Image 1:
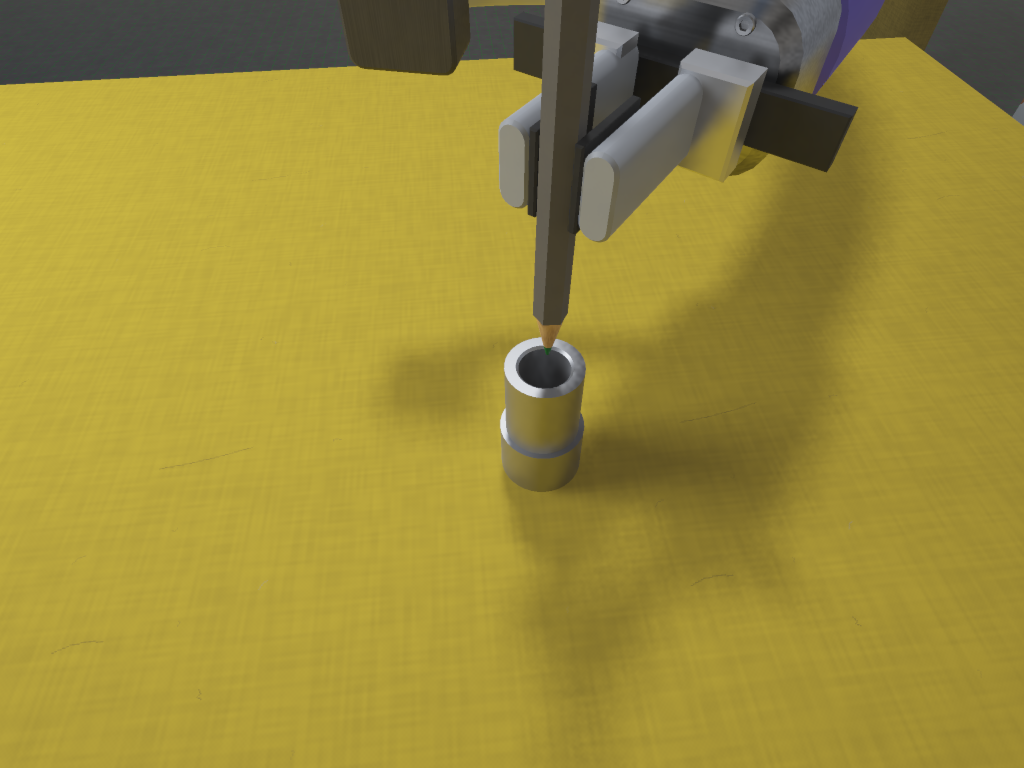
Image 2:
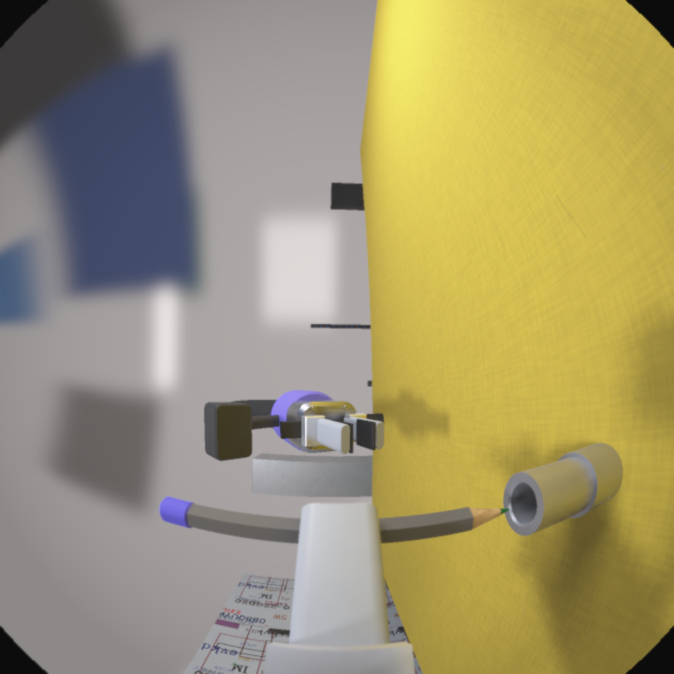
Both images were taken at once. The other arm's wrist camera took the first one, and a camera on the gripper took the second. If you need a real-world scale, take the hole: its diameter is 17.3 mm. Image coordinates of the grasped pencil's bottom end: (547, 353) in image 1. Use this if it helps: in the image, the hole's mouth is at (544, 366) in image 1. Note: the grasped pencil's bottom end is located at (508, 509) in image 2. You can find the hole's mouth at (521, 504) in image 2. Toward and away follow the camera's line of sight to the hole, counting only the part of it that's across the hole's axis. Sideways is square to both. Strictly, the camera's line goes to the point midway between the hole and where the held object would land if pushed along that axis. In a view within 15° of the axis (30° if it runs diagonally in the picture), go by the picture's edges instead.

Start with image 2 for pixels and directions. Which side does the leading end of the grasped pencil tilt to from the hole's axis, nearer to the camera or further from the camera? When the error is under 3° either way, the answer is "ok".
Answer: ok

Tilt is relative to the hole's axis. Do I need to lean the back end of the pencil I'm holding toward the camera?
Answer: Yes.

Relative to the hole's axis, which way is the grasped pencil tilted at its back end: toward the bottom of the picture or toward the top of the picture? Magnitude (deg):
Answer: 0.6° up

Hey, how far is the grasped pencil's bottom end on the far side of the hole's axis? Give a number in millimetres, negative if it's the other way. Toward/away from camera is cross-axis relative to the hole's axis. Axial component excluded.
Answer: 1

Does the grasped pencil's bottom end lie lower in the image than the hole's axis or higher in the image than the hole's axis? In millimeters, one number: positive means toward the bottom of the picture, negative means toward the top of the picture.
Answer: 0
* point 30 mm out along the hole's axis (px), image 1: (548, 296)
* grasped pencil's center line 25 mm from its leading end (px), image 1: (551, 295)
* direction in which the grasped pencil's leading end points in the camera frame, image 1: [0.00, 0.62, 0.79]
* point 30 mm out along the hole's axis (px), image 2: (454, 521)
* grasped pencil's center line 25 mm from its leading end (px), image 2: (449, 522)
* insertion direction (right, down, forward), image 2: [1.00, 0.01, 0.03]
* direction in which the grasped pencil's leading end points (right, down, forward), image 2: [1.00, 0.00, -0.01]
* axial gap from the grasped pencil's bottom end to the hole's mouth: 6 mm
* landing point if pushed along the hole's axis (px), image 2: (521, 505)
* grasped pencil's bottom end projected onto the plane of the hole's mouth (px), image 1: (546, 367)

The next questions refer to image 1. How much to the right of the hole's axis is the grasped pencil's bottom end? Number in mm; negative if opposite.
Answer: 1

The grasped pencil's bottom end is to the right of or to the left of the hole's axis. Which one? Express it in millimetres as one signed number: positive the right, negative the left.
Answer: 1
